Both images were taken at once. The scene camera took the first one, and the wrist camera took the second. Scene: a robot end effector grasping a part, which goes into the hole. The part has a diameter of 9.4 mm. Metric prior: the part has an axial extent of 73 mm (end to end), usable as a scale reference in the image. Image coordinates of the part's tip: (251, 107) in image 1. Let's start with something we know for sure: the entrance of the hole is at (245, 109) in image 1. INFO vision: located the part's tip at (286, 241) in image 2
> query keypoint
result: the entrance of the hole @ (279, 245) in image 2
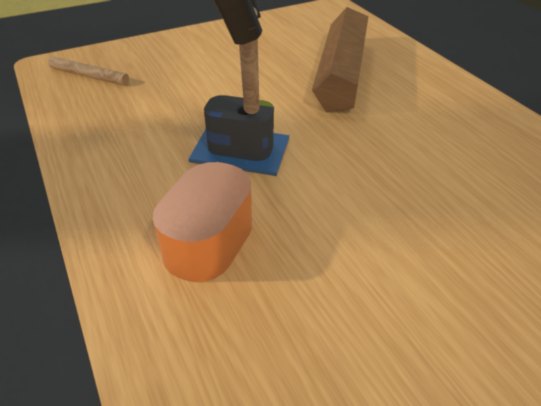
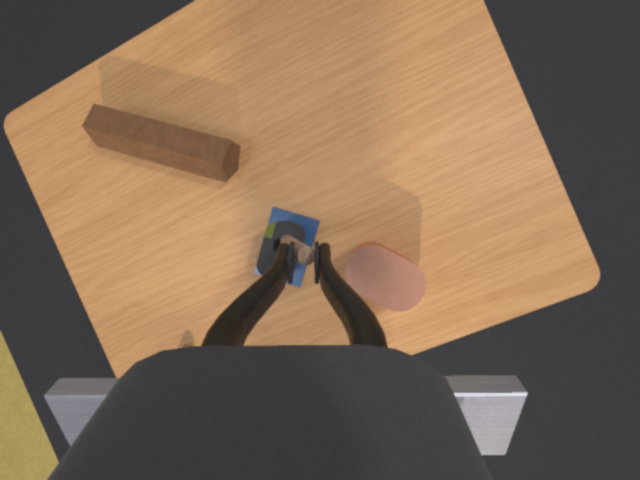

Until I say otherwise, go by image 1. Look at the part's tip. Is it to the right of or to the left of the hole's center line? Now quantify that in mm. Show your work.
Tip at (251, 107), hole at (245, 109)
Gap along the axis ≈ 5.6 mm
Pushed straight in, it lands at (251, 115)
Its miss has a component of 6.3 px to the right
Scale that way ≈ 1.63 px/mm
Offset = 6.3 / 1.63 = 3.9 mm
Answer: right, 3.9 mm

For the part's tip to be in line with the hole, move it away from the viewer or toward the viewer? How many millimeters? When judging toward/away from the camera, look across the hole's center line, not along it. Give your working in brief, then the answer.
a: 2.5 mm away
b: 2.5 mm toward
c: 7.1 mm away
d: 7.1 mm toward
Image 1: tip at (251, 107), hole at (245, 109)
Image 2: tip at (286, 241), hole at (279, 245)
Let g be the gap along the axis, d the offset away from image 1's camera, and s the offset to the right in image 1
s ≈ 3.8 mm
In image 1 it looks 0.9 mm out along the axis: 0.84 g + 0.54 d = 0.9
In image 2 it looks -6.1 mm out along the axis: 0.27 g + 0.9 d - 0.33 s = -6.1
Solving: g = 5.6 mm, d = -7.1 mm
Answer: c

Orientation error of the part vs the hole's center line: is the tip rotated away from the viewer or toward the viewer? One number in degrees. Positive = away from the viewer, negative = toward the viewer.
21

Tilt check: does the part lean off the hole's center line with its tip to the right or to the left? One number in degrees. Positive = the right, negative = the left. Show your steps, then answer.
Tip at (251, 107)
50 mm back along its center line: (248, 47)
If it were straight, that would be at (250, 25)
The difference has a component of 2.1 px to the left
At about 1.95 px/mm, that's 2.1 / 1.95 = 1.1 mm
Its rear end leans asin(1.1 / 50) = 1° that way, so its tip points to the right
Answer: 1
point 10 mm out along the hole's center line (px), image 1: (244, 95)
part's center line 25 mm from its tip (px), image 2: (292, 245)
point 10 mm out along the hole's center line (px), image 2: (275, 247)
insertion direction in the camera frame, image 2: [0.13, -0.07, 0.99]
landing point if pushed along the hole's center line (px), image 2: (288, 240)

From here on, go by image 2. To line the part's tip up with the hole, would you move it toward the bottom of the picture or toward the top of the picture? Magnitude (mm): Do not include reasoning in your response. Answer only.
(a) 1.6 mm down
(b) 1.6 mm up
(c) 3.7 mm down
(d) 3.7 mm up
c

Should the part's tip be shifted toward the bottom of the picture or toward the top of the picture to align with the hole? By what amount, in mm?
down, 3.7 mm
